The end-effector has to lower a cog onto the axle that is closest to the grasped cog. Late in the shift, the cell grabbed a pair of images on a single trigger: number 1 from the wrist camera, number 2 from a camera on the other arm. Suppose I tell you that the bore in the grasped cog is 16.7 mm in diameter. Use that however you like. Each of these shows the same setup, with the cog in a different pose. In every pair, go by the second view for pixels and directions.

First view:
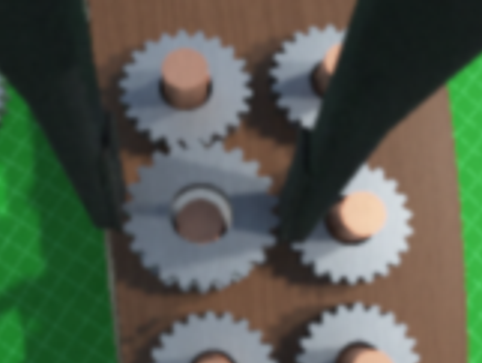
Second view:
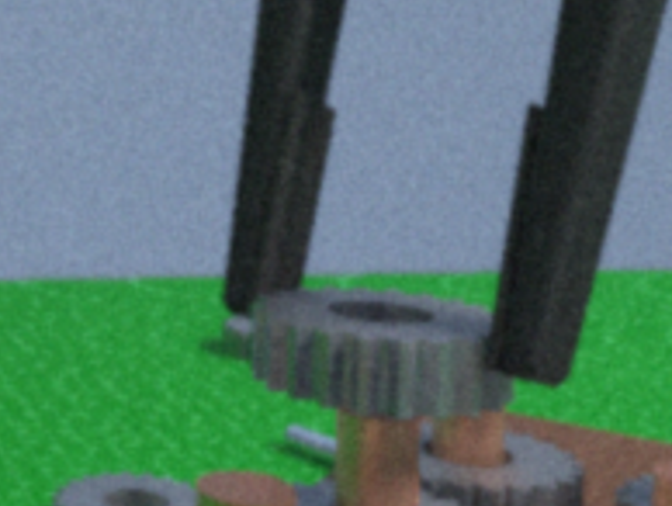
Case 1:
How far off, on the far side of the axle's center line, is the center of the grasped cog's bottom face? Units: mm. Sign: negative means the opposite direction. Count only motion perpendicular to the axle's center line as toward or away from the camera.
0

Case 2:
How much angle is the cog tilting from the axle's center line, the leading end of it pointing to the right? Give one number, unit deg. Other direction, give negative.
0

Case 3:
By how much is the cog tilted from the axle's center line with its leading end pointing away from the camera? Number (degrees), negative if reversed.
0
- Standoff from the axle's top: 4 mm

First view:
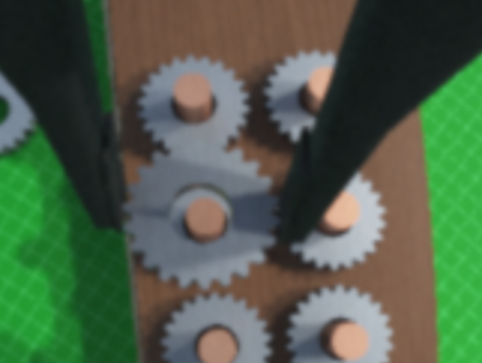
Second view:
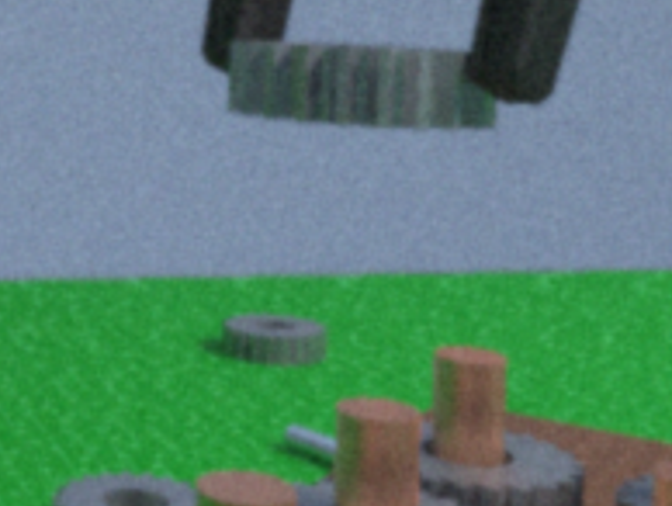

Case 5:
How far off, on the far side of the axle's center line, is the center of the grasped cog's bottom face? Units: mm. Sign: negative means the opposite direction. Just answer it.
-6

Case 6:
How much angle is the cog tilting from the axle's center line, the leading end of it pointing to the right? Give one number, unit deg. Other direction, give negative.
-1

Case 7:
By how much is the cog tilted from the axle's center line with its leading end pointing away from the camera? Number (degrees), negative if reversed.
1
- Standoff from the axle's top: 47 mm

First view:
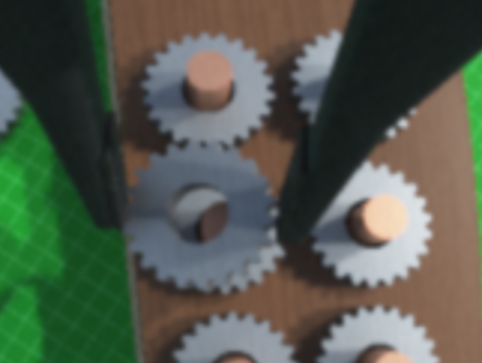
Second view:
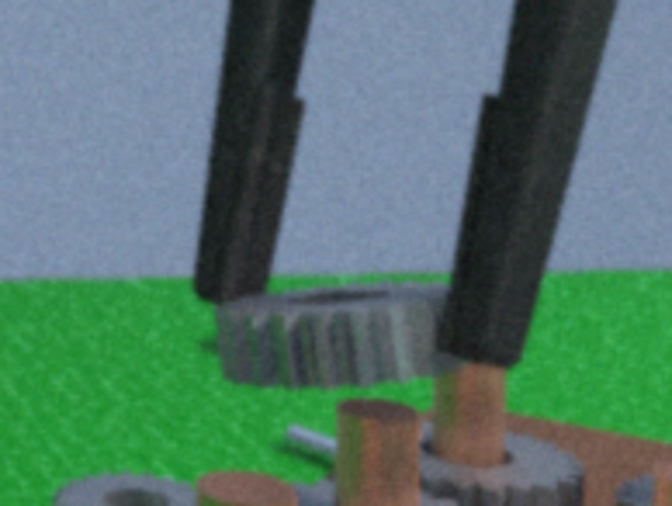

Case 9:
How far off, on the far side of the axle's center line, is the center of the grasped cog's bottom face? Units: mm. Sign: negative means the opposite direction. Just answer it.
3

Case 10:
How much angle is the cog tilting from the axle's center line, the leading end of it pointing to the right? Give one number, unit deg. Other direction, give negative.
9

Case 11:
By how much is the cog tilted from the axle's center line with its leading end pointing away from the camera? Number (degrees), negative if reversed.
-4
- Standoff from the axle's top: 6 mm

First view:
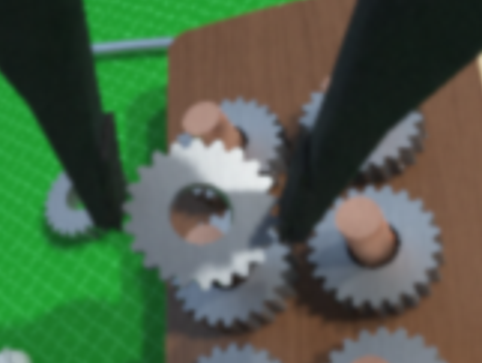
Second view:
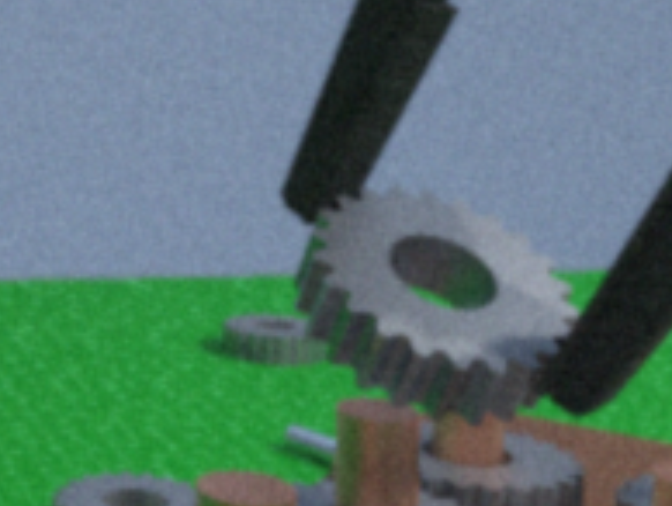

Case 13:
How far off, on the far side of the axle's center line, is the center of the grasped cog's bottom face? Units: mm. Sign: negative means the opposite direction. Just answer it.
-2

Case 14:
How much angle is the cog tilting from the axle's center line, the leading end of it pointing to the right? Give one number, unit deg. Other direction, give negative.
-16

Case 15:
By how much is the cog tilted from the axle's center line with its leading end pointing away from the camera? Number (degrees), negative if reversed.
29
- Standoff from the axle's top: 15 mm

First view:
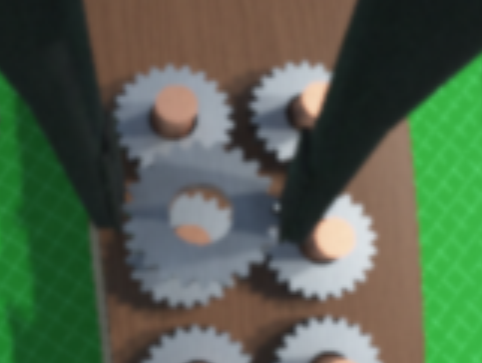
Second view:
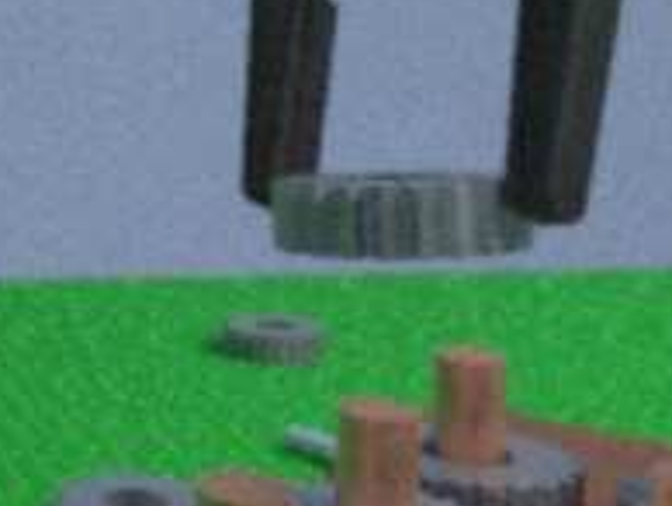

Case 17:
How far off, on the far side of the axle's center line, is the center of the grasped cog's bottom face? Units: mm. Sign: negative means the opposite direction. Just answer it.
4

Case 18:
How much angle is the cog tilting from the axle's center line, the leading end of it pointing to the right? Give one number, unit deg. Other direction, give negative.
4

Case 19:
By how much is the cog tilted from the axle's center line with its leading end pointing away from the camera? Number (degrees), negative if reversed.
-2
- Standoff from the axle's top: 26 mm

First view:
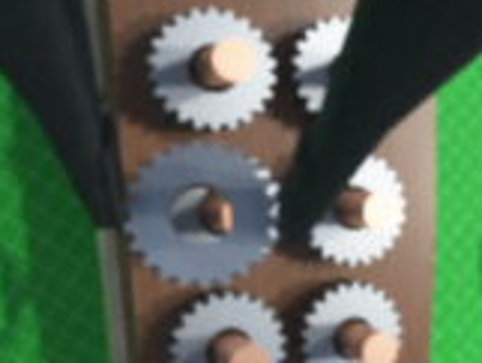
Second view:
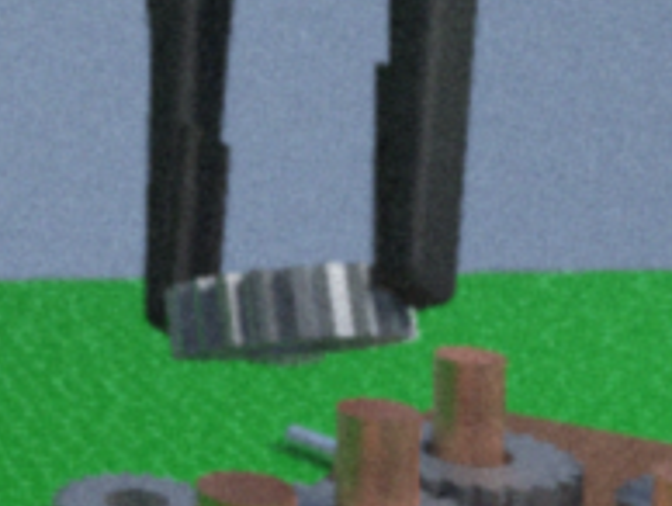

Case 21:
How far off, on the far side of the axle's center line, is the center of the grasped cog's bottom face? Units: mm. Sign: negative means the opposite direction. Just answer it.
6

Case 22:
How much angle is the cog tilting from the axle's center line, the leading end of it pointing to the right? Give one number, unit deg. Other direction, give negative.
10

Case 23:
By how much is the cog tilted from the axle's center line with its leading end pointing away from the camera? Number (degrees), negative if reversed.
-17
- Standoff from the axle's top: 7 mm
